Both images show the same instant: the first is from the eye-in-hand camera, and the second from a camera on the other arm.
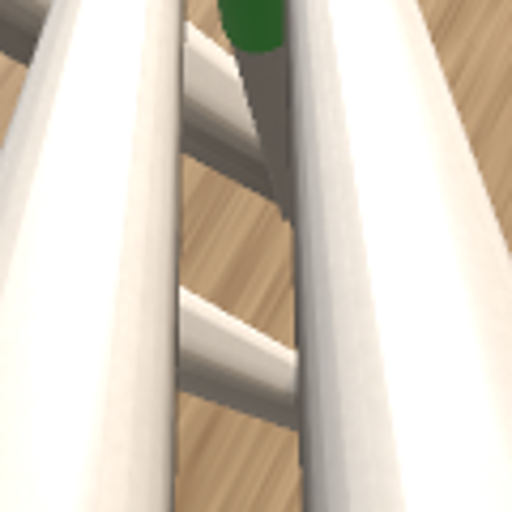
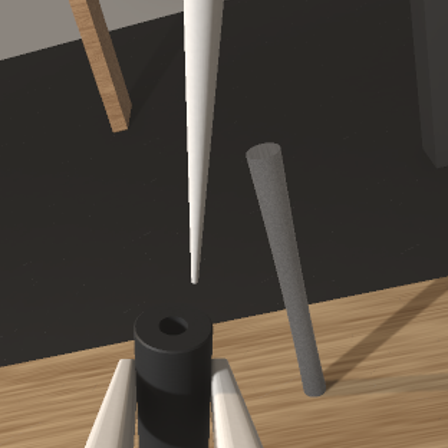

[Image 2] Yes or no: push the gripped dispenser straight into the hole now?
No. Swing the gripped dispenser's tail end 4 degrees farther from the camera, pivoting on its tip. Move the gripped dispenser 4.1 mm left and 17.3 mm farther from the camera. Then push it straight in.
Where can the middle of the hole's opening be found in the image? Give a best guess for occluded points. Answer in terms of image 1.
[430, 317]
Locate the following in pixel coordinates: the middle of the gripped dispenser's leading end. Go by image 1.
[286, 215]
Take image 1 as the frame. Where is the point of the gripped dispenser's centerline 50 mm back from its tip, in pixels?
[261, 41]
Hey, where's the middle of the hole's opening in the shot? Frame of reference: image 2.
[173, 325]
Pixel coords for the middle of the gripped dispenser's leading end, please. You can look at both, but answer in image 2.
[194, 281]
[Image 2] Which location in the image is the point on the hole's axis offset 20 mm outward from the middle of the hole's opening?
[172, 247]
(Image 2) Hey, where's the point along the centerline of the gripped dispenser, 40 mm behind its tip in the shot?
[201, 64]
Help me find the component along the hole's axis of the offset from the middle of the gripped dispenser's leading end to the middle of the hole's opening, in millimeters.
24.2 mm
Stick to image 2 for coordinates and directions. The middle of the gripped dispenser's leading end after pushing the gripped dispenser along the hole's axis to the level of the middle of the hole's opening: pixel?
[193, 382]
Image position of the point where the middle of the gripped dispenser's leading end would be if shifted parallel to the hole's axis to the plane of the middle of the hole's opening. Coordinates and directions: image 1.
[283, 275]
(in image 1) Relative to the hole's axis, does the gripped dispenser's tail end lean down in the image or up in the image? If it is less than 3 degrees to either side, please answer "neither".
neither
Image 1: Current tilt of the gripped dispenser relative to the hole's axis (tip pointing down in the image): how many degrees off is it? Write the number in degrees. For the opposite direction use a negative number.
+1
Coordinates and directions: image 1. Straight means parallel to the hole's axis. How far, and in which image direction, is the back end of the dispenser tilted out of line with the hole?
4° to the left
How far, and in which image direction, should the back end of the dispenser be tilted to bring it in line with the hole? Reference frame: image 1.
4° to the right
